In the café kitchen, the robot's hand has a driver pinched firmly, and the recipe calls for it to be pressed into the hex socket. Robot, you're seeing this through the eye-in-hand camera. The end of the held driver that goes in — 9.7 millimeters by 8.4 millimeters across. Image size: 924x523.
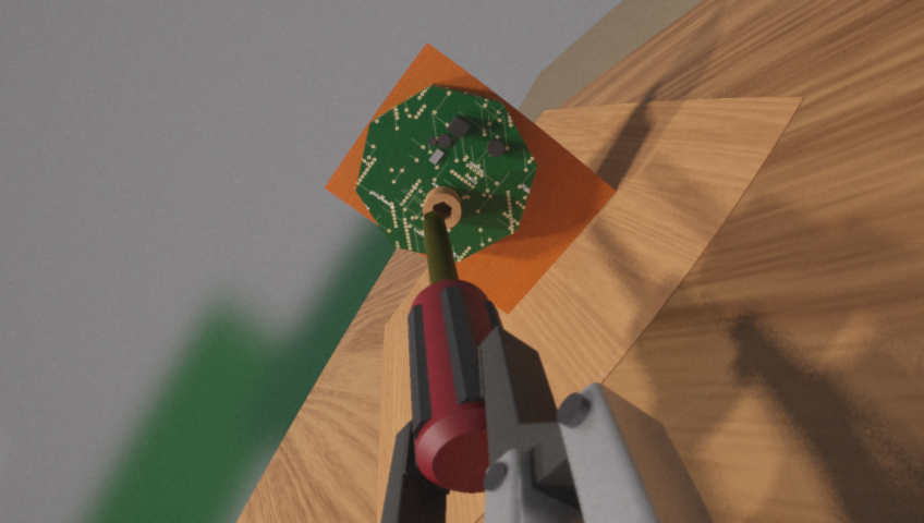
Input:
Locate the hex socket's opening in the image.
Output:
[442, 211]
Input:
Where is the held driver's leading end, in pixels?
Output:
[433, 219]
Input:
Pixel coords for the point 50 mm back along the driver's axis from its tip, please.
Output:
[441, 267]
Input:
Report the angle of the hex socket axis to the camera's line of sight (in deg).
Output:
18°
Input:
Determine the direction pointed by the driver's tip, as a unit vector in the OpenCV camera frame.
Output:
[-0.10, -0.41, 0.90]
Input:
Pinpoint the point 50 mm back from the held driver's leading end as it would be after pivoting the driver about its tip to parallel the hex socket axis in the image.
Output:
[427, 264]
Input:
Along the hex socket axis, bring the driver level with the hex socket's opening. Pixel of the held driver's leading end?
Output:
[434, 213]
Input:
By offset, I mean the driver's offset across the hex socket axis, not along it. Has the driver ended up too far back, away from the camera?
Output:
Yes
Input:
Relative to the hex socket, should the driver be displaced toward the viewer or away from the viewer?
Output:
Toward the viewer
